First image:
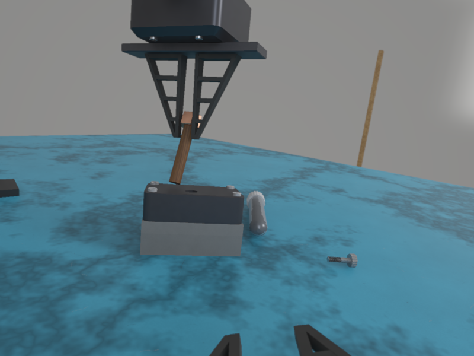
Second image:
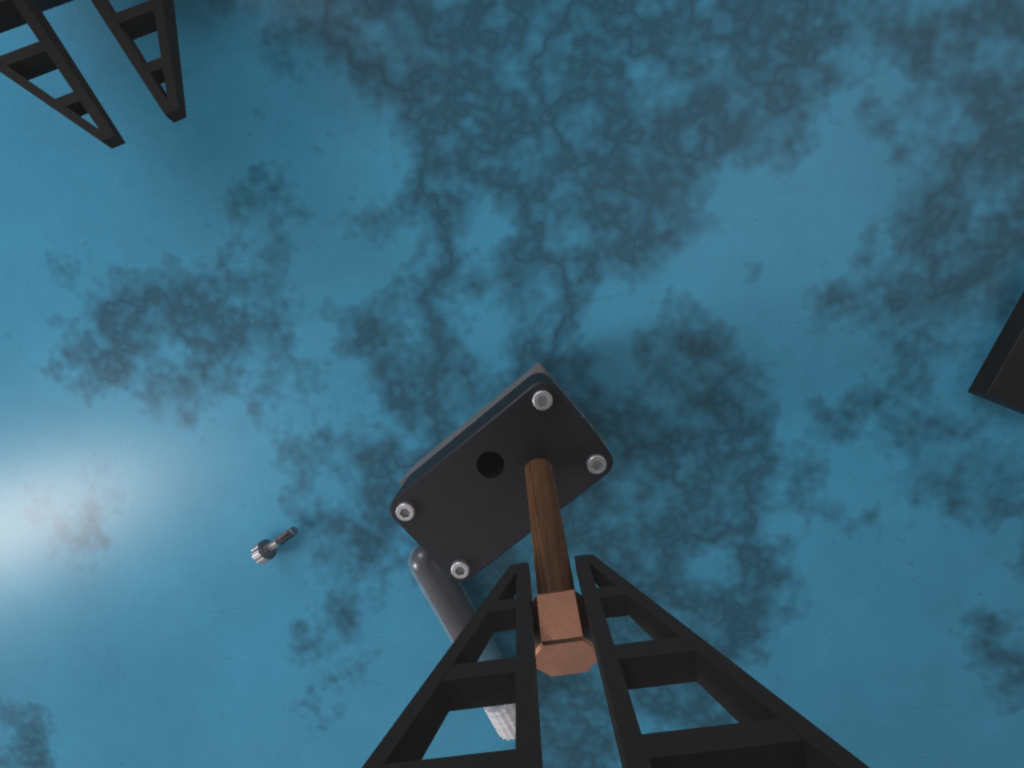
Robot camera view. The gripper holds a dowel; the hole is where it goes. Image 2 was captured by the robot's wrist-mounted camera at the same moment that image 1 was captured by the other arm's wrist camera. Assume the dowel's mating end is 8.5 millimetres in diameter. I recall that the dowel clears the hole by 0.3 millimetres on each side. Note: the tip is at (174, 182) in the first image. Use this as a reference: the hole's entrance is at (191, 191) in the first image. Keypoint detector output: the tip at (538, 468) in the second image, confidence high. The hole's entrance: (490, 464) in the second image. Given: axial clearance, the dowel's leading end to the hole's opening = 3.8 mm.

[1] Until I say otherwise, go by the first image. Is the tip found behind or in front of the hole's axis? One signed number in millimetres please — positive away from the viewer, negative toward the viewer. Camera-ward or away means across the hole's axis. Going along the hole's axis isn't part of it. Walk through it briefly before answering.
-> The first image: tip at (174, 182), hole at (191, 191)
The second image: tip at (538, 468), hole at (490, 464)
Let g be the gap along the axis, d the offset away from the first image's camera, and s the offset to the right in the first image
s ≈ -12.1 mm
In the first image it looks 5.4 mm out along the axis: 0.98 g + 0.19 d = 5.4
In the second image it looks 14.9 mm across the axis (right is positive): 0.74 d - 0.68 s = 14.9
Solving: g = 3.8 mm, d = 9.0 mm
Final answer: 9.0
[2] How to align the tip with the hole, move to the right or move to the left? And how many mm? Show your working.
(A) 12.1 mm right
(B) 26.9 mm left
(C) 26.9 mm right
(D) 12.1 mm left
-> Tip at (174, 182), hole at (191, 191)
Gap along the axis ≈ 3.8 mm
Pushed straight in, it lands at (174, 188)
Its miss has a component of 17.2 px to the left
Scale that way ≈ 1.42 px/mm
Offset = 17.2 / 1.42 = 12.1 mm
Final answer: A
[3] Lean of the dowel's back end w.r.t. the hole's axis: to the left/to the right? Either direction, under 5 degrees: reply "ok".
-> right
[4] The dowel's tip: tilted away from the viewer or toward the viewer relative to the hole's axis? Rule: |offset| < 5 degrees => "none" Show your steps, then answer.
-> If it were straight, the dowel would be seen about 81° from end-on
It's seen about 99° from end-on
Its back end leans 99 - 81 = 18° away from the viewer, so its tip points toward the viewer
Final answer: toward
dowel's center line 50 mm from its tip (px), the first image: (191, 119)
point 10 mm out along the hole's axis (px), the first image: (192, 177)
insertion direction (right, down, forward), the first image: [-0.09, 0.98, 0.15]
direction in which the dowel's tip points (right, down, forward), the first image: [-0.22, 0.96, -0.20]
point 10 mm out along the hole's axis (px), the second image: (488, 477)
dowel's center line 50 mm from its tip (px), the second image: (563, 641)
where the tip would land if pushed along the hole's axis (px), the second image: (537, 464)
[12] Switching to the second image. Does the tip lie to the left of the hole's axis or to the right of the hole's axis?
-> right
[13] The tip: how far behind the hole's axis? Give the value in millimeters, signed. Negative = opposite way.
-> -0.4
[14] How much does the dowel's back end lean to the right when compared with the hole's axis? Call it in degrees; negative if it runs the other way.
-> 3
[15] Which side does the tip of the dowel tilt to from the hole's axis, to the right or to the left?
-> left
